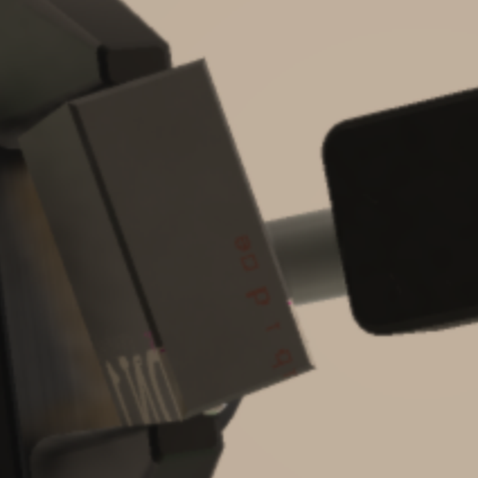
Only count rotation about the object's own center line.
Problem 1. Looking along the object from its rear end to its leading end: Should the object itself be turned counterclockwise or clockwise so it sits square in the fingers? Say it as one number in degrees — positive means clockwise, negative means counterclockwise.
-12.6

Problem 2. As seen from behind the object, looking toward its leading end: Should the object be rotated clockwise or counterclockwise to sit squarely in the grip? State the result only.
Counterclockwise

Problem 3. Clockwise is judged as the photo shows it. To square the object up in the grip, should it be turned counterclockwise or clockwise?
Clockwise

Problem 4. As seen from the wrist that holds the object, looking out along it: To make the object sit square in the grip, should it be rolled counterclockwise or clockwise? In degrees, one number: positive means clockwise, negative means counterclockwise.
-12.6
